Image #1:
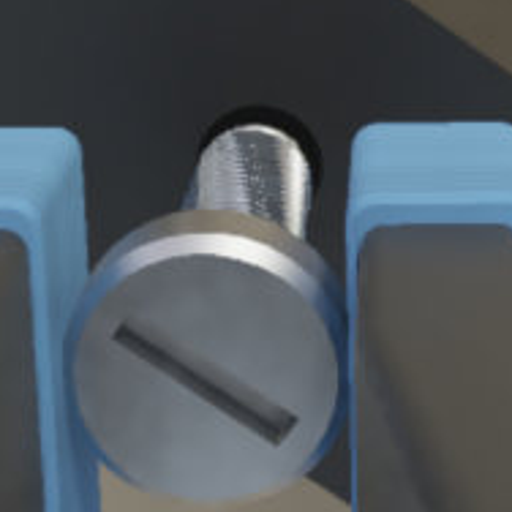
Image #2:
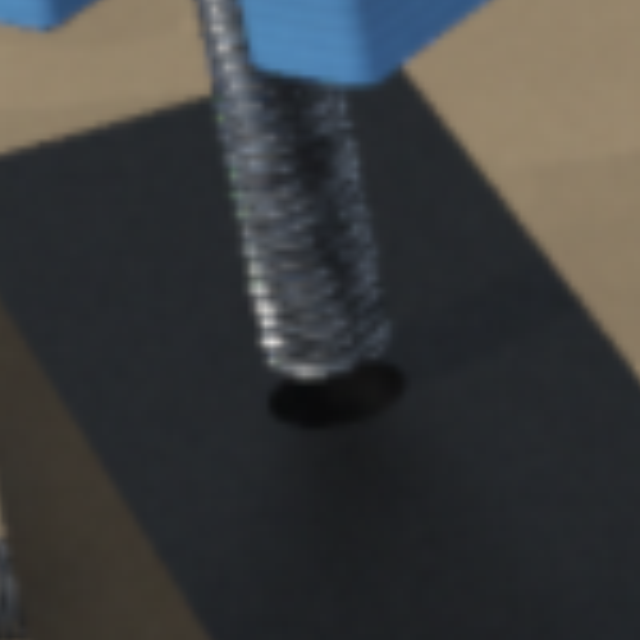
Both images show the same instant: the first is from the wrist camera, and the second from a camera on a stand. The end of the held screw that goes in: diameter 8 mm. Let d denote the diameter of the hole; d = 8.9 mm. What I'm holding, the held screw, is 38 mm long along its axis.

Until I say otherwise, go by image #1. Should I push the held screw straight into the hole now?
Yes. It's lined up and straight, so guide it straight in.
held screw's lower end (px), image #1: (254, 179)
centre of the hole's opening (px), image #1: (259, 166)
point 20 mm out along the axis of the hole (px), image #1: (238, 254)
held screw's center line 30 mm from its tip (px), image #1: (218, 329)
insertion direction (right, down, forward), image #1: [-0.01, -0.29, 0.96]
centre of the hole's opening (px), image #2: (337, 393)
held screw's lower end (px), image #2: (330, 349)
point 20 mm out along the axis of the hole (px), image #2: (280, 114)
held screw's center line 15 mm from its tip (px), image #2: (287, 139)
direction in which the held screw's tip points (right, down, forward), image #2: [0.11, 0.87, 0.48]
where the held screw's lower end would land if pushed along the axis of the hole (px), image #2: (339, 393)
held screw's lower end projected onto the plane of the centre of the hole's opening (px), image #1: (257, 167)
